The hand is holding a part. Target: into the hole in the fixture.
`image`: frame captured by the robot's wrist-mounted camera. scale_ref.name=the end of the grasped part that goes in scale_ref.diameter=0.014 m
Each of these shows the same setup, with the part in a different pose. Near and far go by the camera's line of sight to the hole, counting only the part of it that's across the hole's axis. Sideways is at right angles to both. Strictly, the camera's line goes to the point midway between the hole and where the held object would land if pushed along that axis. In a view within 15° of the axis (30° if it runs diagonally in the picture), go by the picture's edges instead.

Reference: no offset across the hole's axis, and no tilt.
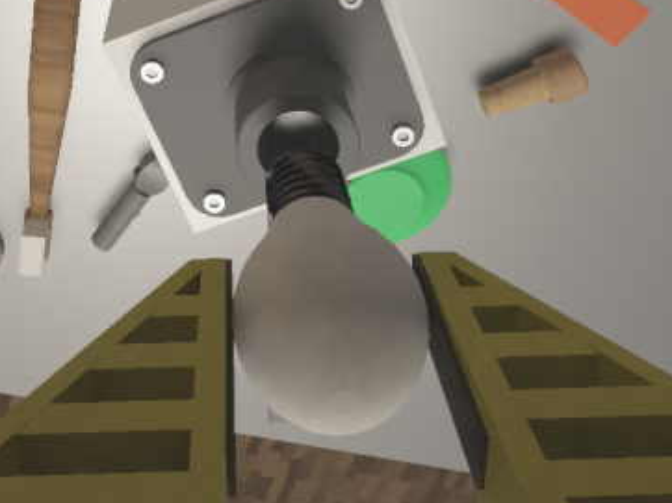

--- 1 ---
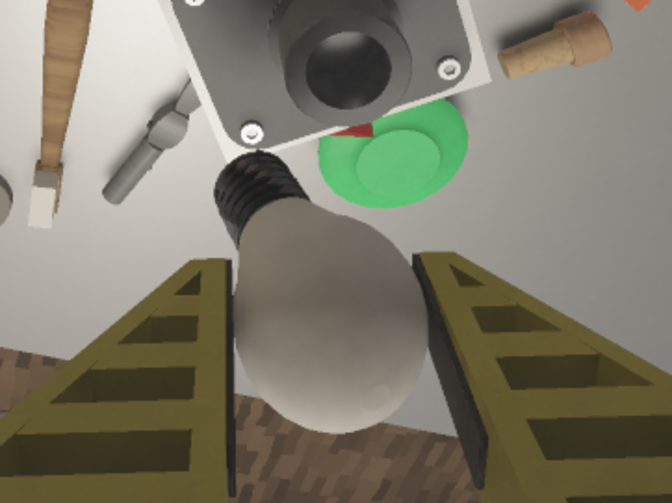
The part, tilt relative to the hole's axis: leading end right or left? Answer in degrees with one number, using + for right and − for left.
-18

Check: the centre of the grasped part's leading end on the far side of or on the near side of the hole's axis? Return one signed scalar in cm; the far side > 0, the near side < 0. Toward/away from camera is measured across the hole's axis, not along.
+1.15

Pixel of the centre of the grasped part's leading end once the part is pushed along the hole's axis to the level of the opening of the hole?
[248, 145]

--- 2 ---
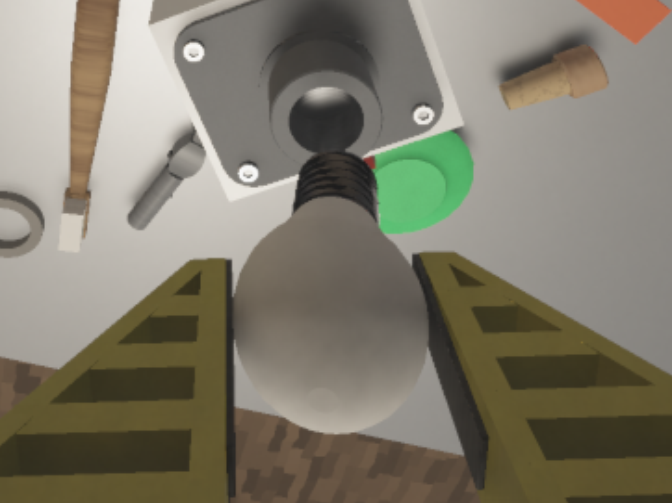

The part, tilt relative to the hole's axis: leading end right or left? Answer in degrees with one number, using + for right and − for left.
+8

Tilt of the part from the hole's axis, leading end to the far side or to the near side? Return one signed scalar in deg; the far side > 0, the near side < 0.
+2

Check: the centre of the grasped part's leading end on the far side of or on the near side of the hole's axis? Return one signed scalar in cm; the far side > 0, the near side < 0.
-0.19

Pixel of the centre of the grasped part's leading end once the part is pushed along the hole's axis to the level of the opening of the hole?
[324, 113]

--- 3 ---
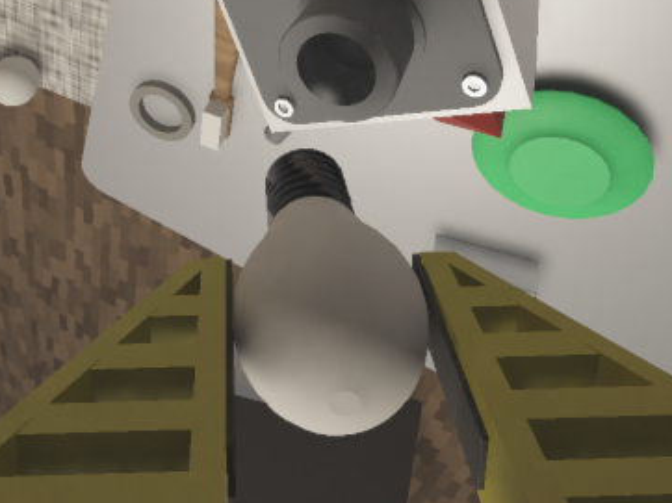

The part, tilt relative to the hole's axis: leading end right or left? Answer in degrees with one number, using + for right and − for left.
-21

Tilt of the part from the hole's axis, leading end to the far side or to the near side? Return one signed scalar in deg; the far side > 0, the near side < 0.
+16

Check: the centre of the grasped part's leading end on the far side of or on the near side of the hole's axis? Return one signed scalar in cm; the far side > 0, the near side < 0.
+1.09

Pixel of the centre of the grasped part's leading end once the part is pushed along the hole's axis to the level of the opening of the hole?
[335, 123]

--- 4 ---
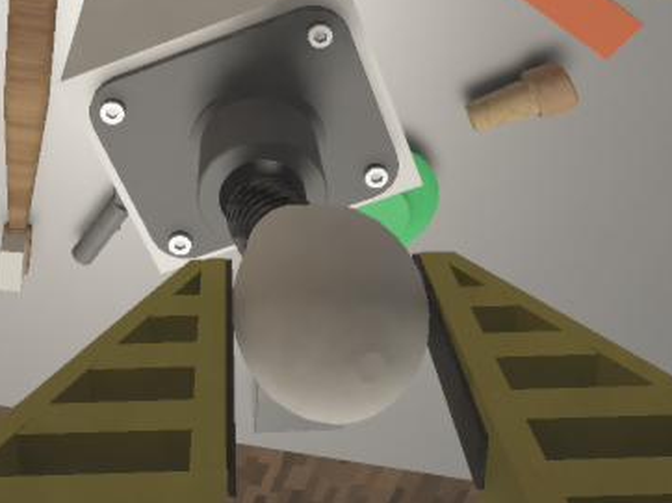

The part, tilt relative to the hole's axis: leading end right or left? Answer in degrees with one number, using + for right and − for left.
-15

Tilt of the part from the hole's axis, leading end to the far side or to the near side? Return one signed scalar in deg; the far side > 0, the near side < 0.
+13

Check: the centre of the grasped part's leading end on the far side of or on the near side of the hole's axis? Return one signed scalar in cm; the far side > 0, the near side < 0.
+0.02

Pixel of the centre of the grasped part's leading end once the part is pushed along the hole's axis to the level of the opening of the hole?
[262, 198]

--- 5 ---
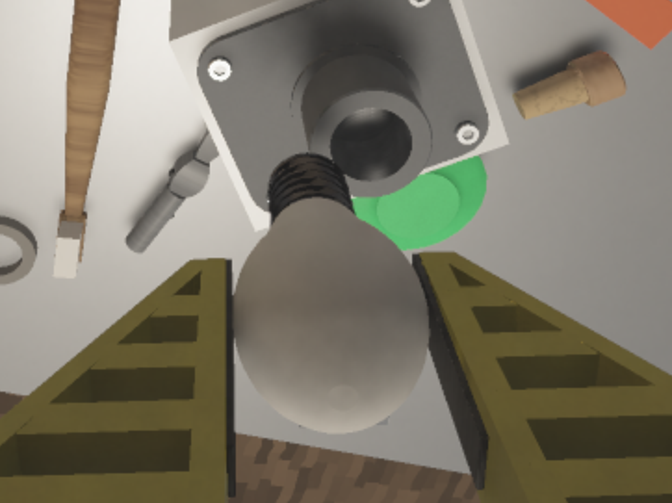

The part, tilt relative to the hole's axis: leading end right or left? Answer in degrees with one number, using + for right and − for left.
0

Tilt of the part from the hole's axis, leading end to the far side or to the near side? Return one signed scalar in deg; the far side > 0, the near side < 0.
+2

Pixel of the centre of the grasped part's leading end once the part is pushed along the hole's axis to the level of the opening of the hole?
[300, 152]

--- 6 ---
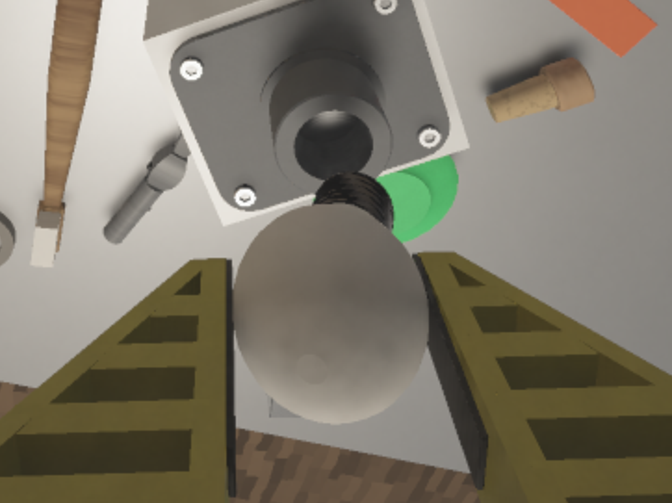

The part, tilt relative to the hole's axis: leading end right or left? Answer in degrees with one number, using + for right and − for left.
+13

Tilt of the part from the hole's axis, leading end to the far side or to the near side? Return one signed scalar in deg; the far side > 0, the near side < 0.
+16

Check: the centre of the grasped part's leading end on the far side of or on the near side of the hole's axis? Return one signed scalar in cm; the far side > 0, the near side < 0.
+0.19

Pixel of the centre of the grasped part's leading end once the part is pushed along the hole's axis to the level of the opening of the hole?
[339, 153]
